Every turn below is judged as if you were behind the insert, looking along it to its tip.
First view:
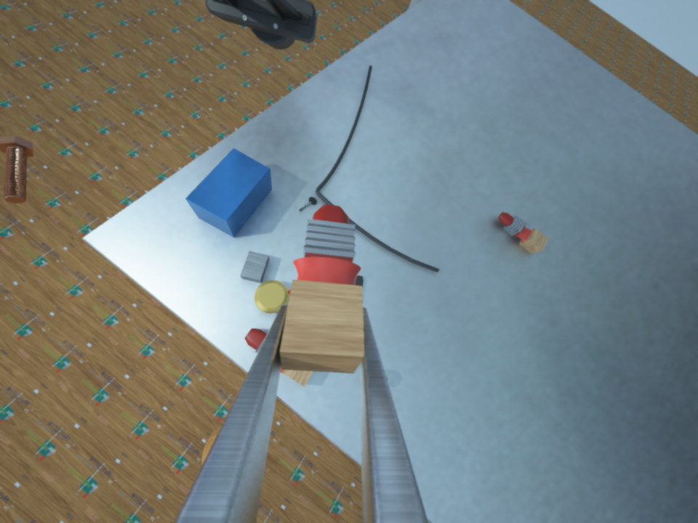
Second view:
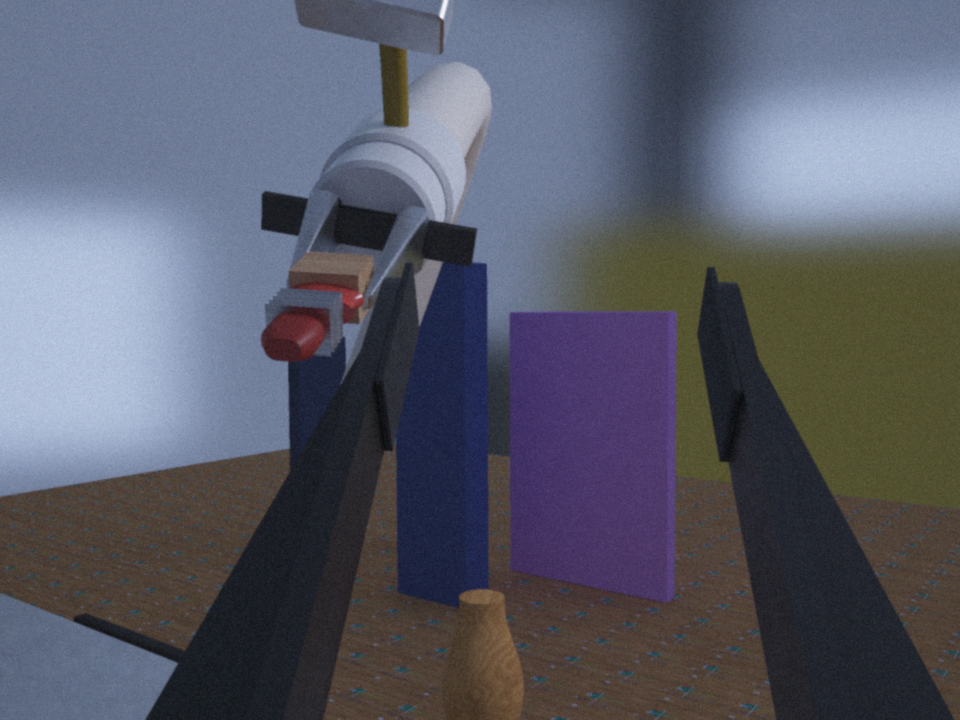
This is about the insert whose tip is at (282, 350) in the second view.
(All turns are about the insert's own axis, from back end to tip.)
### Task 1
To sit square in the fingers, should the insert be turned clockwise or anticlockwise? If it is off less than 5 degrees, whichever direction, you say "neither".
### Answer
Anticlockwise

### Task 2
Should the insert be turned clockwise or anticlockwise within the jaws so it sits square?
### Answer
Anticlockwise
